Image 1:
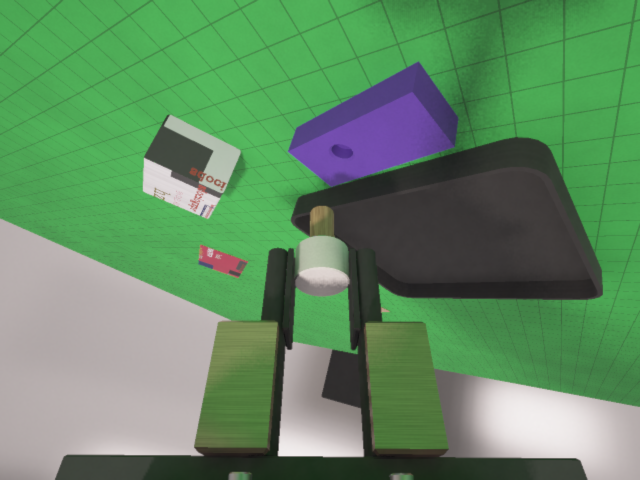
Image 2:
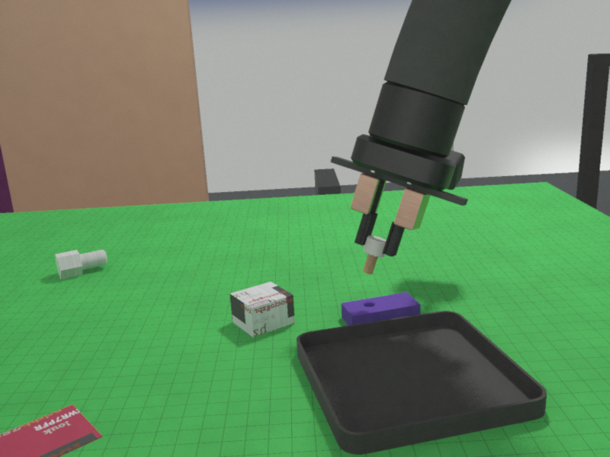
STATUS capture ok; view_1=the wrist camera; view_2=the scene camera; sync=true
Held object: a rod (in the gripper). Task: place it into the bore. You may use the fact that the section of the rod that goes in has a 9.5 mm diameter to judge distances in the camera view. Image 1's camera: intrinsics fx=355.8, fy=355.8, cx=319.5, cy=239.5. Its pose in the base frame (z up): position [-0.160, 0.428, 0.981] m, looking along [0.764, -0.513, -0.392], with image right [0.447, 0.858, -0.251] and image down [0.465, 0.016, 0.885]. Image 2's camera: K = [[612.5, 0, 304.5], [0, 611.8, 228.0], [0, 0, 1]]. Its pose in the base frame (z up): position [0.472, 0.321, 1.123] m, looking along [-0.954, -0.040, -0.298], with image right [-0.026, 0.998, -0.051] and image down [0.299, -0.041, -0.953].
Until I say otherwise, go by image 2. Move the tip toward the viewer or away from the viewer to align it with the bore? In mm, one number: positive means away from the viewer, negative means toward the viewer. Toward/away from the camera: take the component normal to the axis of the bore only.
-0.3
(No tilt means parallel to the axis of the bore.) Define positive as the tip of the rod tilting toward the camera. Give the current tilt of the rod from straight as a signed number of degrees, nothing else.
7.2
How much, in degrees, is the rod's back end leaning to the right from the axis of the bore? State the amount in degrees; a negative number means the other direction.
+18.2
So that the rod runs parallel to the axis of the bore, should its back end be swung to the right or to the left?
Left
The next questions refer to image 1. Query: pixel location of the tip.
(322, 213)
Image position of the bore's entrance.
(341, 153)
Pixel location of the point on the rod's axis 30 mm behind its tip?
(321, 276)
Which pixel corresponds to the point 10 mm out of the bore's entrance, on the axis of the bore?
(336, 171)
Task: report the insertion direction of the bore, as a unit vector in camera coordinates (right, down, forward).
[0.25, -0.89, 0.39]
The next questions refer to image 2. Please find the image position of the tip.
(367, 272)
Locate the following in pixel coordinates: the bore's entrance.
(369, 304)
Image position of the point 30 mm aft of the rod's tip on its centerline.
(377, 242)
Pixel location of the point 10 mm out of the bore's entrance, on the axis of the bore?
(368, 294)
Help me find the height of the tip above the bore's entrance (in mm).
31.6 mm
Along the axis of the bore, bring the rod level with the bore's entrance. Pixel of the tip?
(368, 304)
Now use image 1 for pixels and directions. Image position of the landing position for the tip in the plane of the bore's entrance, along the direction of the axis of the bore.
(339, 152)
